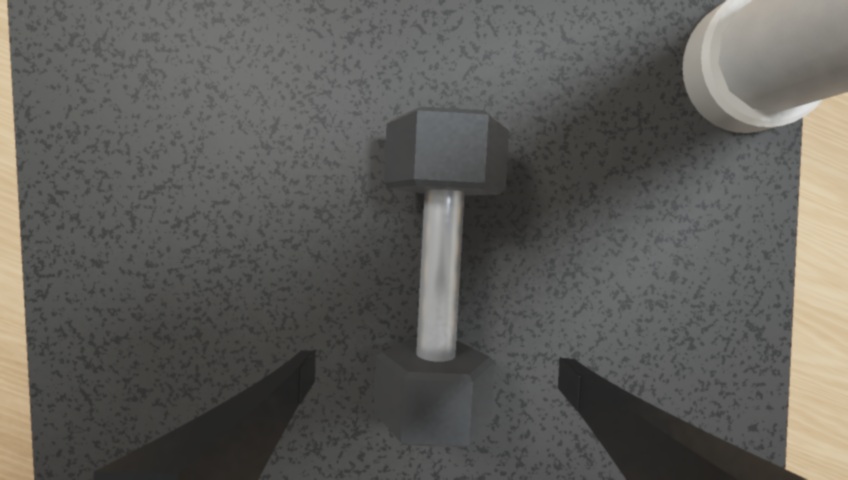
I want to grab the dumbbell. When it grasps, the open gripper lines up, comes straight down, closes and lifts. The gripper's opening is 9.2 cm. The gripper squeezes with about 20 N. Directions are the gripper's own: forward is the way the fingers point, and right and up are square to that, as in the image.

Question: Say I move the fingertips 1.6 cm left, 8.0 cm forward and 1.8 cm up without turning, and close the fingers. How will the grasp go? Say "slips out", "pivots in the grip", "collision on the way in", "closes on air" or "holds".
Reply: slips out

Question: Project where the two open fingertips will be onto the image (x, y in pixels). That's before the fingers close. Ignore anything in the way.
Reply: (324, 281) and (482, 286)

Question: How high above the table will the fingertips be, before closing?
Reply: 4.1 cm
